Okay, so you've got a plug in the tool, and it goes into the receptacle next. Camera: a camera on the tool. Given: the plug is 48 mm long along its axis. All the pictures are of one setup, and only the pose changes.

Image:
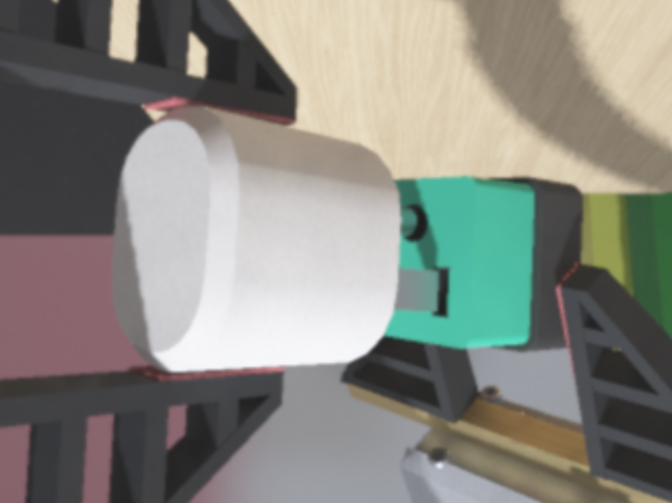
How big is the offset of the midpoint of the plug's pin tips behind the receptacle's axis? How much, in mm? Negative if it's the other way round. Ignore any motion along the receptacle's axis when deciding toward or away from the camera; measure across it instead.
-0.2
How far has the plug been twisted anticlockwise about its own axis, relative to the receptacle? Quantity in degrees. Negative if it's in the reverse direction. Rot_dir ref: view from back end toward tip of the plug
+1
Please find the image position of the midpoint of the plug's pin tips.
(404, 257)
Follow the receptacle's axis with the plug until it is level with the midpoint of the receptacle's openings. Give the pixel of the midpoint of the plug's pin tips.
(412, 257)

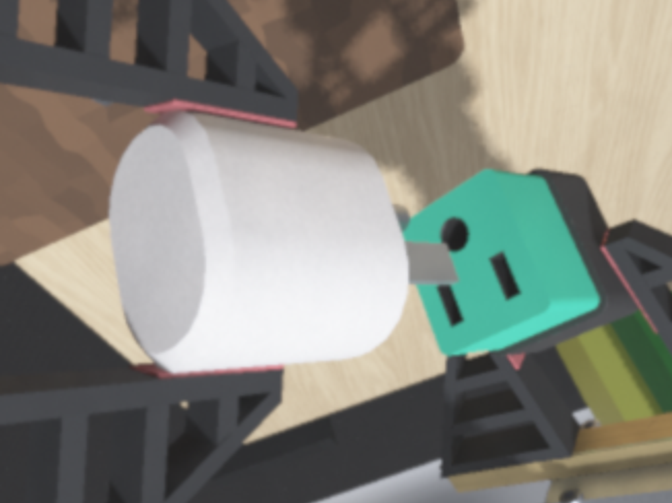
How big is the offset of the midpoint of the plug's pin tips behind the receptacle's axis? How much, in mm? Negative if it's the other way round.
-1.4
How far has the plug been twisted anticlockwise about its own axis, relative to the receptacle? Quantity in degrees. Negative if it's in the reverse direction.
-1
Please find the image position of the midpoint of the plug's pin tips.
(411, 250)
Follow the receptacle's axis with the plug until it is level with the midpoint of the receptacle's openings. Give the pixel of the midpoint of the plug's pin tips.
(472, 252)

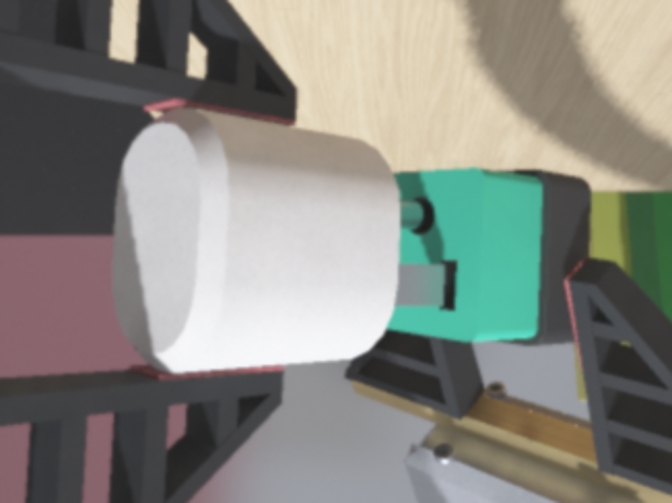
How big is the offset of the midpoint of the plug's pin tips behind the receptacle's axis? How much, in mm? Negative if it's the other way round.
0.0
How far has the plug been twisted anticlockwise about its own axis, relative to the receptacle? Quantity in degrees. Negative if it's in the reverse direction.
0
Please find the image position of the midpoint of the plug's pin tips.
(411, 250)
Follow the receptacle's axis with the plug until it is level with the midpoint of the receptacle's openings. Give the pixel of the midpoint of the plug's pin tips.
(418, 251)

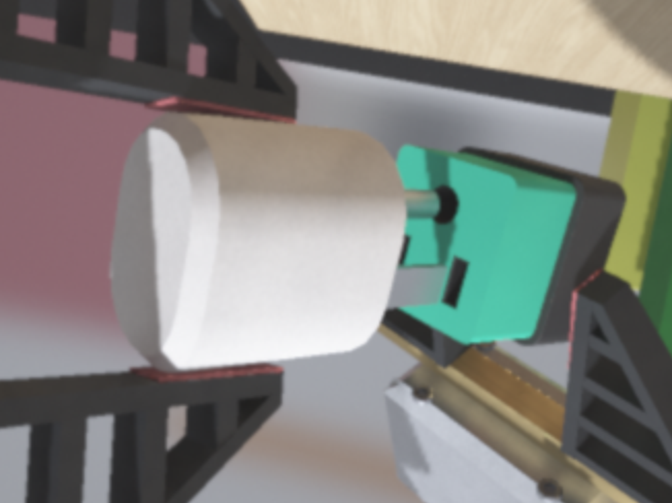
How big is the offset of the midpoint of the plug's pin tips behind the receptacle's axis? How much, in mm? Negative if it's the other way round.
+0.4
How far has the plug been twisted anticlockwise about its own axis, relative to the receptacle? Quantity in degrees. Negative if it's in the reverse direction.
-2
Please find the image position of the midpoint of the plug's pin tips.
(421, 238)
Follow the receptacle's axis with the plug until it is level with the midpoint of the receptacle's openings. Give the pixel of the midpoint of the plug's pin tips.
(431, 239)

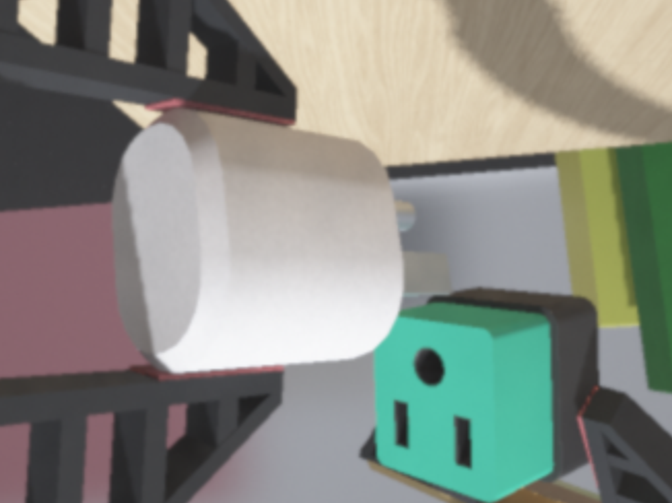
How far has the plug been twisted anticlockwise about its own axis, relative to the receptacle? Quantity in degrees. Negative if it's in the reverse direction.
+15
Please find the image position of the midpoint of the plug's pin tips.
(411, 250)
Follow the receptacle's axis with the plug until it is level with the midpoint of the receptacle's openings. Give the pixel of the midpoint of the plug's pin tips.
(417, 250)

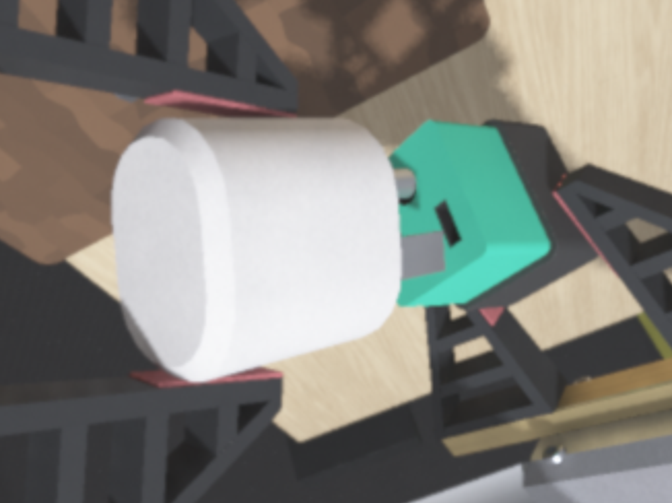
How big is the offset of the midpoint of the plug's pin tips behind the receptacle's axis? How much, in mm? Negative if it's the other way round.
-8.7
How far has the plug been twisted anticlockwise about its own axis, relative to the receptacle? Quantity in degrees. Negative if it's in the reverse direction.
-29
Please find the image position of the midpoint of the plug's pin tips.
(408, 218)
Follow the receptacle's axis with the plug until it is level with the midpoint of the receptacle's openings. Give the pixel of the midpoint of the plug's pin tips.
(450, 218)

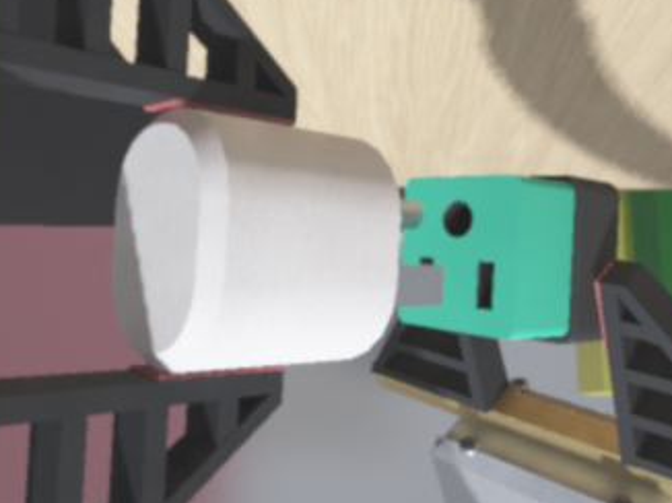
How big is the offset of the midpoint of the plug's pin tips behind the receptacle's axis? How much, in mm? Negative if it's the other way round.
0.0
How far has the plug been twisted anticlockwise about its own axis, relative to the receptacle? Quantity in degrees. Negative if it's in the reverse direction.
0
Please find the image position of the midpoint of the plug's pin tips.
(412, 251)
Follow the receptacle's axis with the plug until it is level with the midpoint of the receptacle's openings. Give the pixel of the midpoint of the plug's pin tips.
(455, 253)

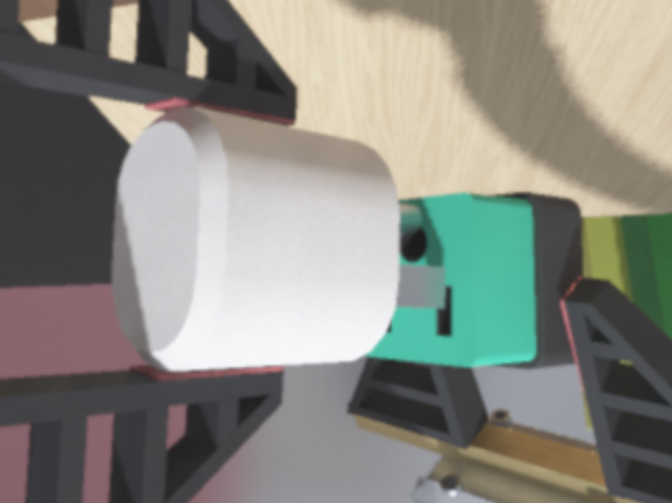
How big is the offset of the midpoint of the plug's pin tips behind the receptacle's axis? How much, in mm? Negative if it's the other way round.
-0.9
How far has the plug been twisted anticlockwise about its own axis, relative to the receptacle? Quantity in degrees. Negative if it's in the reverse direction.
-1
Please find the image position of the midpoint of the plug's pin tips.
(411, 255)
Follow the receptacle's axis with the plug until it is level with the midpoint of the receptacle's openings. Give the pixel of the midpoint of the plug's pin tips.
(417, 255)
